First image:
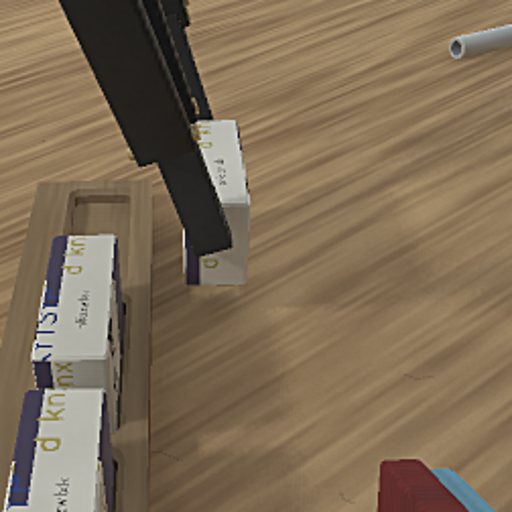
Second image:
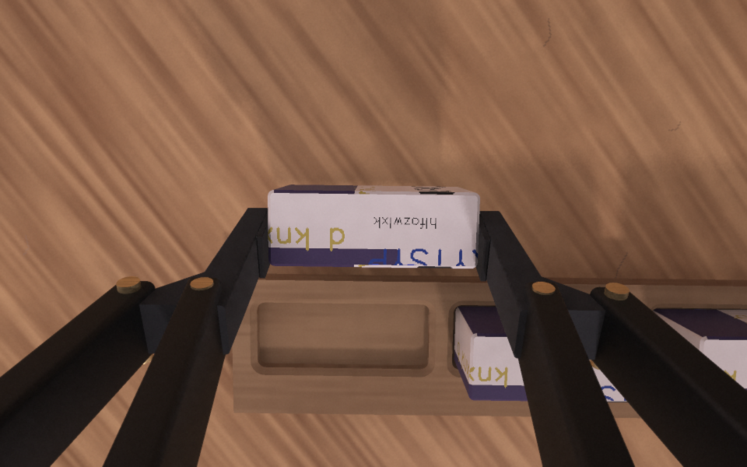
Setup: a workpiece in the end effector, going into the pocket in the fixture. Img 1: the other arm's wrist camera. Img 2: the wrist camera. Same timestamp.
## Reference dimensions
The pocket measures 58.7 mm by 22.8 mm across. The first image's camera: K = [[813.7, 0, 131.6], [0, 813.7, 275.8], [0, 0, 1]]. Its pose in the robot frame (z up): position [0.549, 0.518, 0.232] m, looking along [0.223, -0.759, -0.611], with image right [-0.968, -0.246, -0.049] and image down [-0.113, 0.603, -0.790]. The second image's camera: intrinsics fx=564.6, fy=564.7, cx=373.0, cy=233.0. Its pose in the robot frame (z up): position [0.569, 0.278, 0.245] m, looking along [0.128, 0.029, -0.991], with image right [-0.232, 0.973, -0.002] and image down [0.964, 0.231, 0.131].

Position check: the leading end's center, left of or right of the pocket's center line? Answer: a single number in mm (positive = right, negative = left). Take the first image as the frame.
41.1
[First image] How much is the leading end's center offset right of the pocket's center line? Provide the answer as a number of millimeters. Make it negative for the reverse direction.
41.1
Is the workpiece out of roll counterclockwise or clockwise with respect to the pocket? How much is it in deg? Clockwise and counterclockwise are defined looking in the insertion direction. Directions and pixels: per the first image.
0°
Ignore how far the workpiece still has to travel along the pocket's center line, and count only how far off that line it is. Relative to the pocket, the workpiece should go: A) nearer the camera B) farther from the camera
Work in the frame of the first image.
B
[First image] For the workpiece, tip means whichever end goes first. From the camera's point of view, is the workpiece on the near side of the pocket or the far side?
The near side.
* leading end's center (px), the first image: (211, 237)
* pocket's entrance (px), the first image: (98, 232)
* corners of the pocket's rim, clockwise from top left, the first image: (74, 191), (131, 190), (126, 280), (60, 282)
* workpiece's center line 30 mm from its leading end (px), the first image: (212, 164)
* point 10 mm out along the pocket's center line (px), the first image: (96, 210)
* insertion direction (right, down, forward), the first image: [0.05, 0.79, 0.61]
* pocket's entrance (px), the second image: (342, 337)
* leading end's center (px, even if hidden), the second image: (373, 217)
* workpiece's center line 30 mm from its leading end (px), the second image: (373, 228)
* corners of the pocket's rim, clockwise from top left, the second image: (255, 303), (430, 306), (428, 371), (256, 369)
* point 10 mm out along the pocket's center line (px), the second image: (341, 347)
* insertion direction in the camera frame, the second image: [0.00, -0.13, 0.99]
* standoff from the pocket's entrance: 3.5 mm
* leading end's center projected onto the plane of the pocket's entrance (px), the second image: (373, 216)
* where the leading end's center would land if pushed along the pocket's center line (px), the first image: (211, 245)
